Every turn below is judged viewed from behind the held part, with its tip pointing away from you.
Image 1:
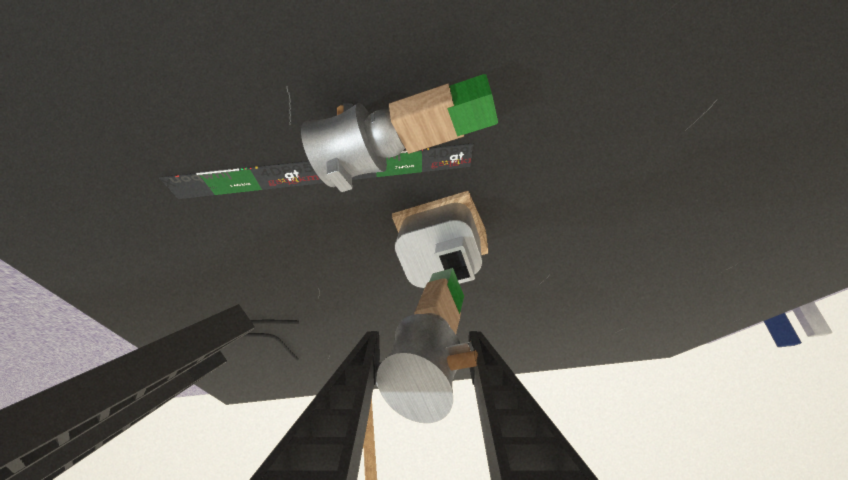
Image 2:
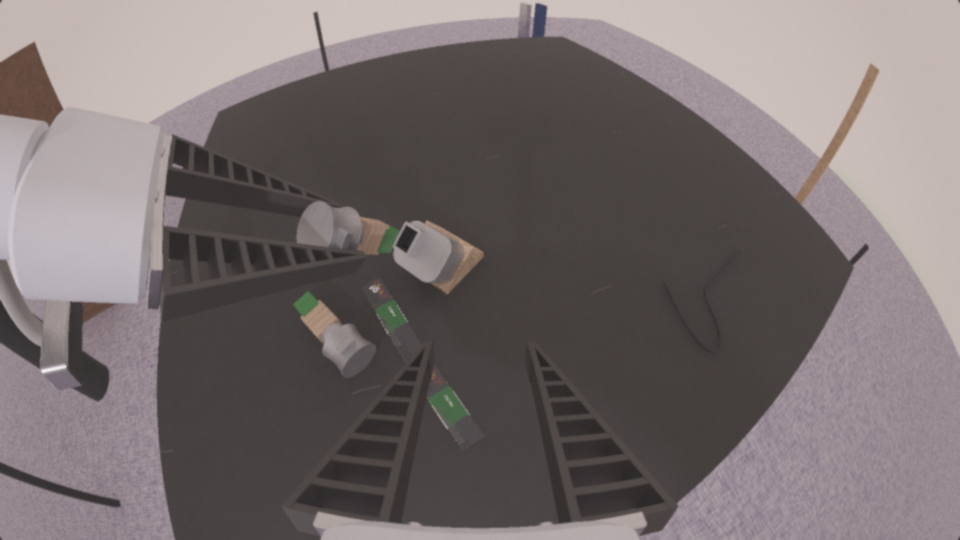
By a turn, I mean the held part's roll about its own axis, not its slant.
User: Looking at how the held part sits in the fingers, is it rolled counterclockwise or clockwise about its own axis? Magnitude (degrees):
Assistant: counterclockwise, 23 deg
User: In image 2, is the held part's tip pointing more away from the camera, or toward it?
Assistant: away
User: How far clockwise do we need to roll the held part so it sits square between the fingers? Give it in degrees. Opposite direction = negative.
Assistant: 23
